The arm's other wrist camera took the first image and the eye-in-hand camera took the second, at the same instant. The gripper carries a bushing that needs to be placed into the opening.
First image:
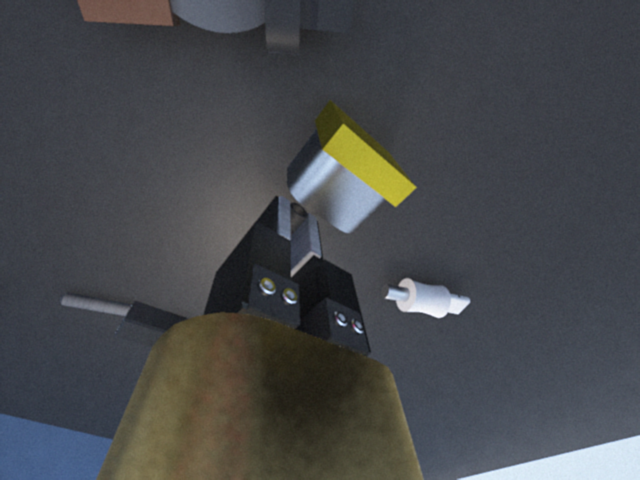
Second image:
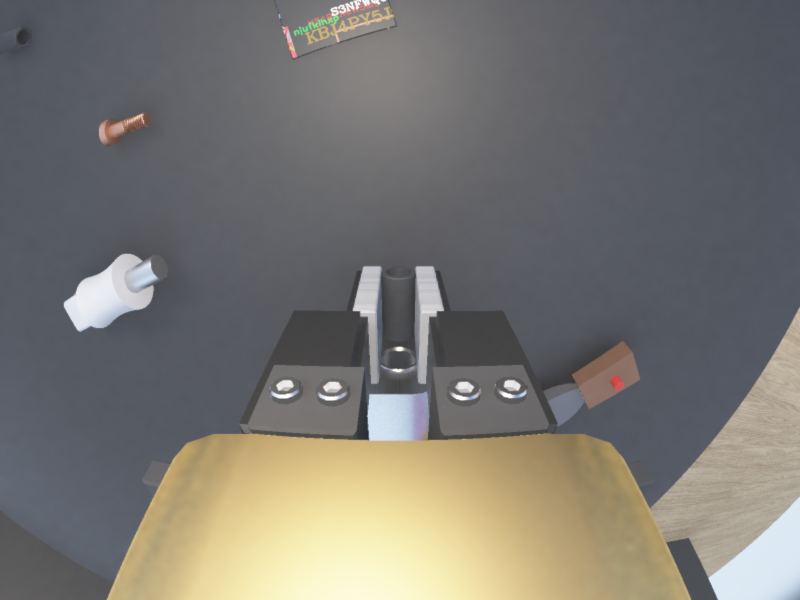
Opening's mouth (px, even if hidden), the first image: (311, 195)
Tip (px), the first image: (299, 210)
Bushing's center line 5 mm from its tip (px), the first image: (294, 216)
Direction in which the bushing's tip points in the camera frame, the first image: [0.63, -0.65, -0.44]
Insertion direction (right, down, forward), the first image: [0.63, -0.65, -0.44]
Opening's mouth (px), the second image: (398, 357)
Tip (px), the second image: (398, 332)
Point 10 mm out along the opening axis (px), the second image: (398, 334)
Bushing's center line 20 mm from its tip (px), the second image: (398, 280)
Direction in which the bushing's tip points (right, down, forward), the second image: [0.00, 0.90, 0.44]
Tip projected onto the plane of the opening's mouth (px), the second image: (398, 357)
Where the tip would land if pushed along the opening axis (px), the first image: (311, 195)

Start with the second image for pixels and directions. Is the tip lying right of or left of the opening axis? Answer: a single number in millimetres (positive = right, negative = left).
0.0

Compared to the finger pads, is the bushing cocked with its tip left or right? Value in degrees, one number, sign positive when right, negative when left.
0.0
